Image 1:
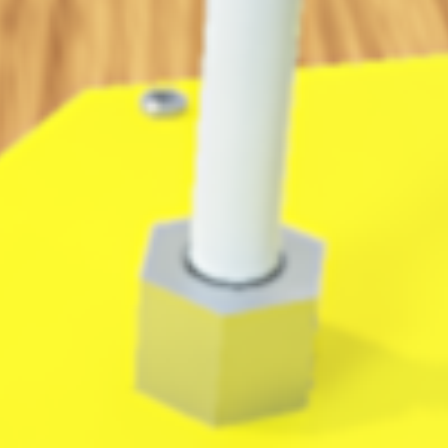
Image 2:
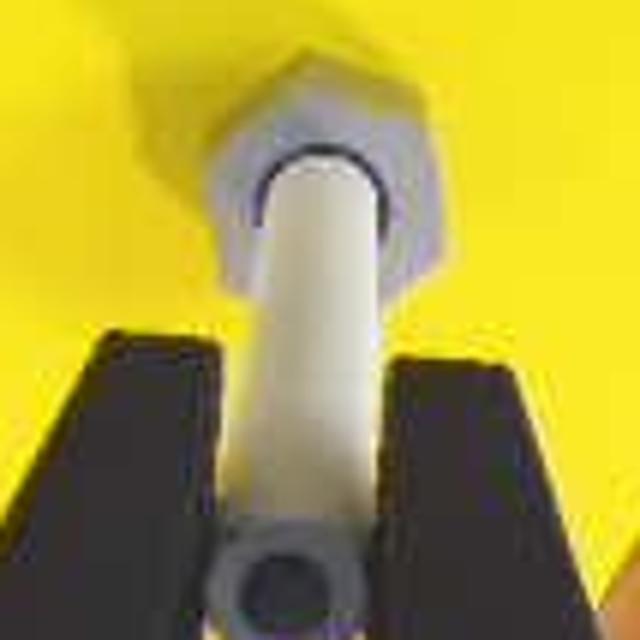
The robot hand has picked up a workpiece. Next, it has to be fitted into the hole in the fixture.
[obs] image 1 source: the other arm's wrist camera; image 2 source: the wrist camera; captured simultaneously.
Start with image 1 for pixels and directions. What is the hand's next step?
It's lined up and straight, so push it straight in.
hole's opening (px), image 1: (233,259)
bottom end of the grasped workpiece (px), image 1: (234,258)
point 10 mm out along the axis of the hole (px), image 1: (241,160)
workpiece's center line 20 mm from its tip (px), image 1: (250,54)
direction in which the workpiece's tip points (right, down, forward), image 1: [-0.01, 0.81, 0.59]
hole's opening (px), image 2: (321,209)
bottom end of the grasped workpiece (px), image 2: (321,209)
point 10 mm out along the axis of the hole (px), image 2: (318,245)
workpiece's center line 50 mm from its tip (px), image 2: (301,425)
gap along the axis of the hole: 0 mm
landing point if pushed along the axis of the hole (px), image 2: (321,208)
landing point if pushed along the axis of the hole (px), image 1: (234,259)
